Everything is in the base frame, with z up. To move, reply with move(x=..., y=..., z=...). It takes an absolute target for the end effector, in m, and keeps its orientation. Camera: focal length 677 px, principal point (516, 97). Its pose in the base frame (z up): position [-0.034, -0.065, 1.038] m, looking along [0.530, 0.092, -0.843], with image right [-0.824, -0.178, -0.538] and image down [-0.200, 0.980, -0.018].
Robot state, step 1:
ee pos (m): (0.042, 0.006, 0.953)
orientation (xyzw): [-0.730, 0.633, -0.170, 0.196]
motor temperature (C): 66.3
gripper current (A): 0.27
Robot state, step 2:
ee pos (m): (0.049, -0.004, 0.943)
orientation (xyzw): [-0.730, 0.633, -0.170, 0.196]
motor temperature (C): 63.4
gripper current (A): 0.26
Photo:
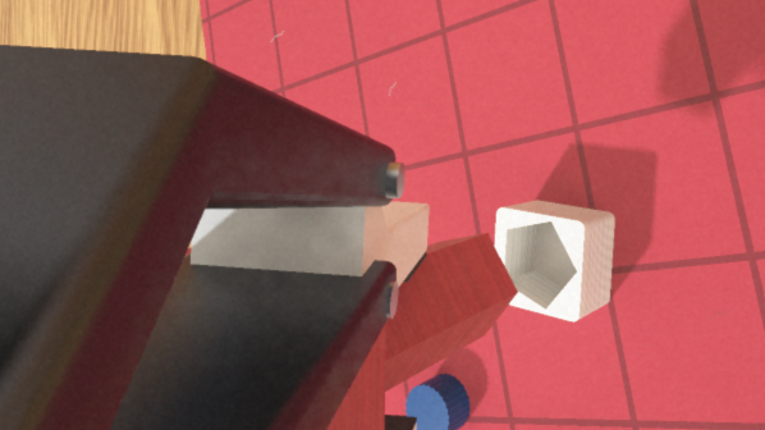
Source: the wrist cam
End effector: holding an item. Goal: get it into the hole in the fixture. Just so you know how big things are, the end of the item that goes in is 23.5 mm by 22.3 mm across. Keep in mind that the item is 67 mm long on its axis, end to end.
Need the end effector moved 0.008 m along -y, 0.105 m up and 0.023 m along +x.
move(x=0.072, y=-0.012, z=1.048)
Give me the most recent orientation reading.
[-0.730, 0.633, -0.170, 0.196]
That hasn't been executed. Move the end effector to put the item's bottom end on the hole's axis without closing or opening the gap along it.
move(x=0.051, y=-0.001, z=0.943)
